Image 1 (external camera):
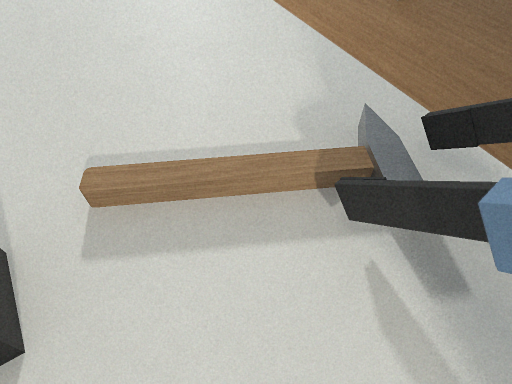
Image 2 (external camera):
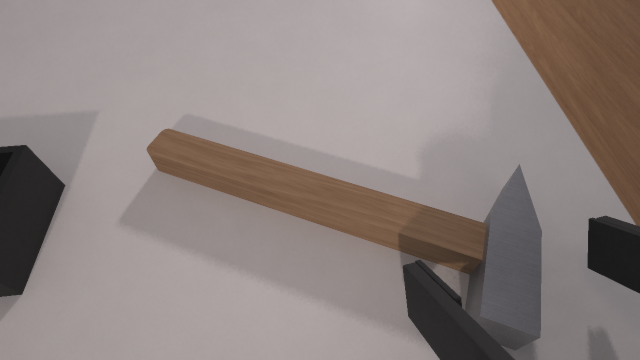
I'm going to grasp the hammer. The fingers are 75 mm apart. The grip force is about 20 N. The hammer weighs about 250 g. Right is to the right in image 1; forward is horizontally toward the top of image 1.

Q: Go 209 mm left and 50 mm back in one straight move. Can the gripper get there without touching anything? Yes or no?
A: No
